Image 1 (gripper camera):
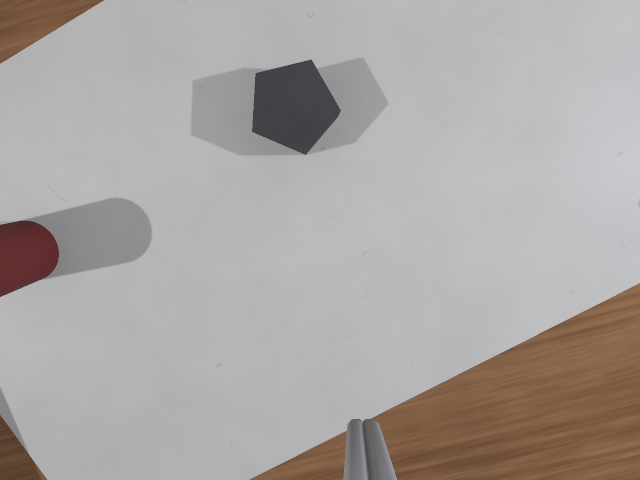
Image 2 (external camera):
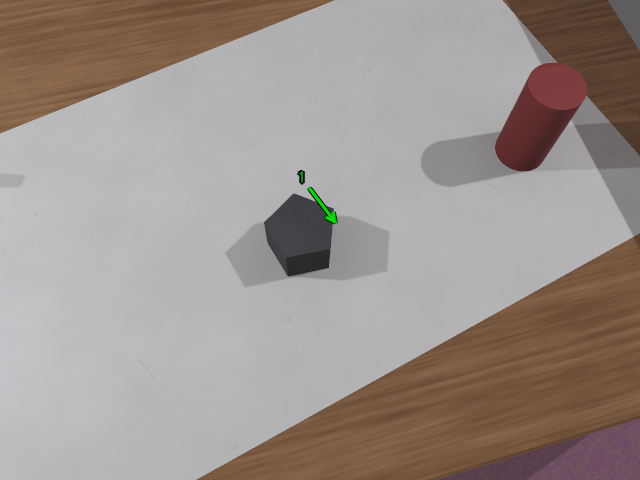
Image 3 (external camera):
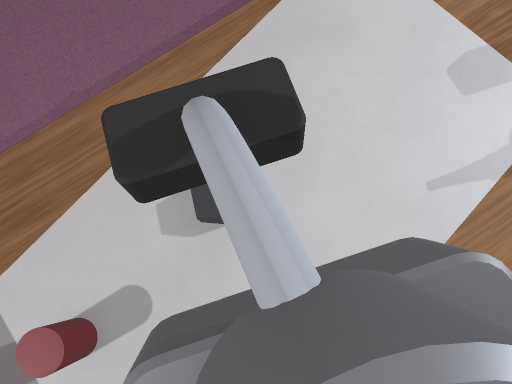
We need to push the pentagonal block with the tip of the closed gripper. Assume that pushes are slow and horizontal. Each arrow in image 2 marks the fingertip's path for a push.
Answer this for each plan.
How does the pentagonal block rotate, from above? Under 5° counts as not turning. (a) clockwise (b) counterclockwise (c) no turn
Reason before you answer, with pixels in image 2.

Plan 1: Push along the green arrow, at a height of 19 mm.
Center of mass: [301, 236]
Path: [309, 188] to [334, 221]
Looking along the push, its line passes 26 mm left of the center of mass.
Pushing on the left turns it clockwise.
Answer: a
